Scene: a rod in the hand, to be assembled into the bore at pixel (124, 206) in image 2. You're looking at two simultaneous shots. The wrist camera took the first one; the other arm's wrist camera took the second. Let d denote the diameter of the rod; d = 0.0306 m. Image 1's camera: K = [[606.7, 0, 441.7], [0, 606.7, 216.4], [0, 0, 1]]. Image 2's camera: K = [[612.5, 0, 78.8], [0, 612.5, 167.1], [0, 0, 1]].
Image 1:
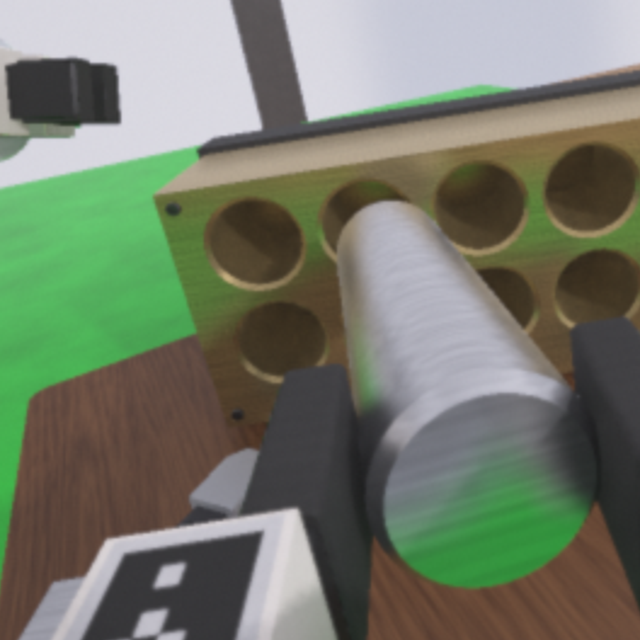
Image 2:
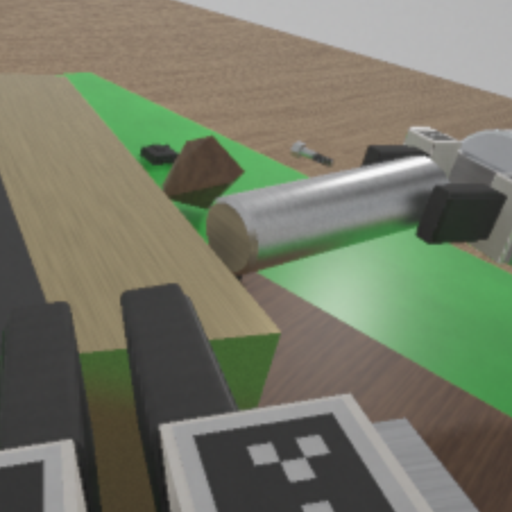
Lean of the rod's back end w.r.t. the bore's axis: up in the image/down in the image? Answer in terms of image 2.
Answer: Up

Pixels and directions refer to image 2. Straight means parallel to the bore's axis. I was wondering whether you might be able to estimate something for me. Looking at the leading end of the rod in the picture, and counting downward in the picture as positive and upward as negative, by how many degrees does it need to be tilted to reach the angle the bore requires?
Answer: -9°

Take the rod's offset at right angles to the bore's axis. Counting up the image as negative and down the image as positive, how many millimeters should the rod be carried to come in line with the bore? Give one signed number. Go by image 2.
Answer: -13.4 mm

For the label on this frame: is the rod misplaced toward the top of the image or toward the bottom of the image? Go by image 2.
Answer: Bottom

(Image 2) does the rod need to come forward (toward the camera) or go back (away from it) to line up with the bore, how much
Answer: back, 26.7 mm

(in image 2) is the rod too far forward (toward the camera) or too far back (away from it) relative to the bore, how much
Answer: too far forward, 26.7 mm

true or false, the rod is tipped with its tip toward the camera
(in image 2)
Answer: true

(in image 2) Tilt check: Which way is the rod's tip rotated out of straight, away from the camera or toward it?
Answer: The tip is rotated 5° toward the camera.
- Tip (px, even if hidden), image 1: [389, 251]
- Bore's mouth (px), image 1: [480, 208]
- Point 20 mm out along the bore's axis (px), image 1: [487, 229]
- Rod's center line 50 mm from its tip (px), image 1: [417, 316]
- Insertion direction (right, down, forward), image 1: [-0.06, -0.33, 0.94]
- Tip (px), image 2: [226, 236]
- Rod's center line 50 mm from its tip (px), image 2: [326, 212]
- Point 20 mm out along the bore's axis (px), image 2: [169, 205]
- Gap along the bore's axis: 30.4 mm
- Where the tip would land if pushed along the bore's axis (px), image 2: [152, 240]
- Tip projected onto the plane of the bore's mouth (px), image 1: [391, 216]
